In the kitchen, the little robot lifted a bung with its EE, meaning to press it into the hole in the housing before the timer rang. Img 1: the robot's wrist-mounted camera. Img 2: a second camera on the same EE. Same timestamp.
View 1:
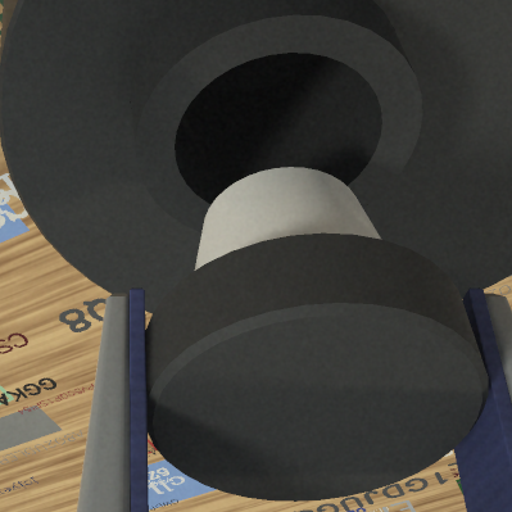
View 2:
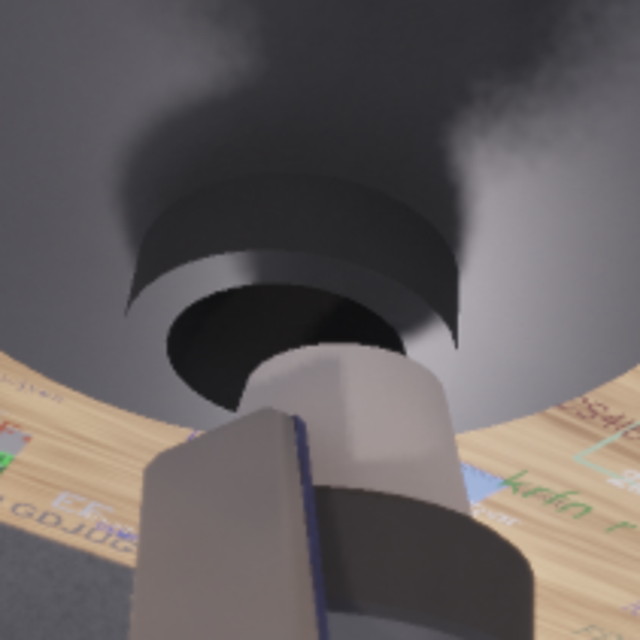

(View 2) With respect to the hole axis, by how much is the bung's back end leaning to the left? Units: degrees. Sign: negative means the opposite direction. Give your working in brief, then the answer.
Leading end at [343, 398]
20 mm back along its center line: [334, 545]
If it were straight, that would be at [329, 541]
The difference has a component of 5.1 px to the right
At about 8.72 px/mm, that's 5.1 / 8.72 = 0.6 mm
Its back end leans asin(0.6 / 20) = 2° that way, so its leading end points to the left
Final answer: -2
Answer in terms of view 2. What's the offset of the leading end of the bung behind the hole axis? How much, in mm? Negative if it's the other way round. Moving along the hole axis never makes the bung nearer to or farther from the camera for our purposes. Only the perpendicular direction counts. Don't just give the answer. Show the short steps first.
View 2: leading end at [343, 398], hole at [284, 359]
View 1: leading end at [281, 226], hole at [277, 141]
Let g be the gap along the axis, d the offset away from view 2's camera, and s the offset to the right in view 2
s ≈ 8.1 mm
In view 2 it looks 3.9 mm out along the axis: 0.82 g + 0.57 d - 0.02 s = 3.9
In view 1 it looks 13.0 mm out along the axis: 0.65 g - 0.6 d + 0.47 s = 13.0
Solving: g = 8.9 mm, d = -5.7 mm
Final answer: -5.7
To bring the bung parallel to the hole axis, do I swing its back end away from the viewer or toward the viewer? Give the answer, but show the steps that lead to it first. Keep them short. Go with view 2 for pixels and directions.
Leading end at [343, 398]
20 mm back along its center line: [334, 545]
If it were straight, that would be at [329, 541]
The difference has a component of 3.2 px away from the viewer
At about 3.77 px/mm, that's 3.2 / 3.77 = 0.8 mm
Its back end leans asin(0.8 / 20) = 2° that way, so its leading end points toward the viewer
Final answer: Toward
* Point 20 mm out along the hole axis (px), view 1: [301, 231]
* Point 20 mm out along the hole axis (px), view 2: [267, 490]
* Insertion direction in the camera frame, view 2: [0.18, -0.86, 0.48]
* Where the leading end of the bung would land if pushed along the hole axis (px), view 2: [349, 340]
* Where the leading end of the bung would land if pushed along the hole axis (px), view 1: [272, 188]
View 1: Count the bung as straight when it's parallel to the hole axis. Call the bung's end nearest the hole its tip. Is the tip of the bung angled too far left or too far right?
Too far right
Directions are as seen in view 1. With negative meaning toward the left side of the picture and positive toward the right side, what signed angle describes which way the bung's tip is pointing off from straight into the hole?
+3°
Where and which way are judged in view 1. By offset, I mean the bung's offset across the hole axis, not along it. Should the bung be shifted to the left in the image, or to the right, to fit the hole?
It should be shifted to the right.
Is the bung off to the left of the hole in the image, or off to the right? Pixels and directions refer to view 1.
It's off to the left.
